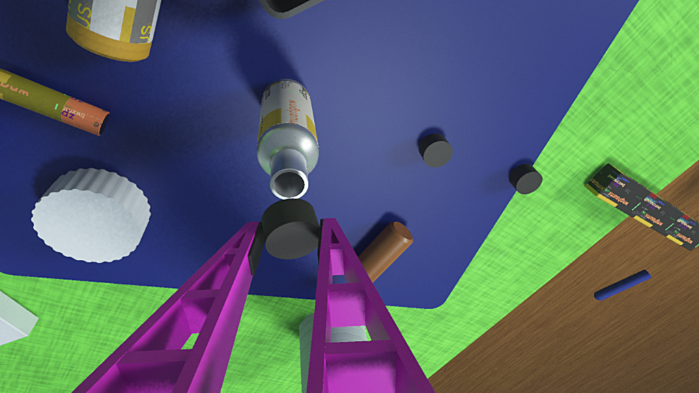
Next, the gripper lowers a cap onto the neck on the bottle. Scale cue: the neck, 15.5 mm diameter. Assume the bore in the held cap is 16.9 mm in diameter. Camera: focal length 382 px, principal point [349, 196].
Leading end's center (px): [288, 217]
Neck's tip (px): [289, 185]
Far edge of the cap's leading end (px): [288, 234]
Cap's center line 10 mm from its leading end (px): [293, 237]
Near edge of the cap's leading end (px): [288, 197]
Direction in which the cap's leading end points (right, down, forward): [-0.28, -0.68, 0.68]
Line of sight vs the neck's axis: 34 degrees
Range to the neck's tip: 15.8 cm
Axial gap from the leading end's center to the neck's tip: 19.7 mm
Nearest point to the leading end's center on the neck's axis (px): [290, 214]
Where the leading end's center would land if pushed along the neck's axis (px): [287, 187]

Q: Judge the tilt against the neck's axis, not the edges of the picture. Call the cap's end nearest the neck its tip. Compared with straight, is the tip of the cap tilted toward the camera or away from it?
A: The tip is tilted 8° toward the camera.

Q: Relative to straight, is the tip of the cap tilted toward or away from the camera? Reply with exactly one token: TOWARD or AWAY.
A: TOWARD

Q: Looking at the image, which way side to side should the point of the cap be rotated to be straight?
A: Right

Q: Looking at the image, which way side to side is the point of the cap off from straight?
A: Left
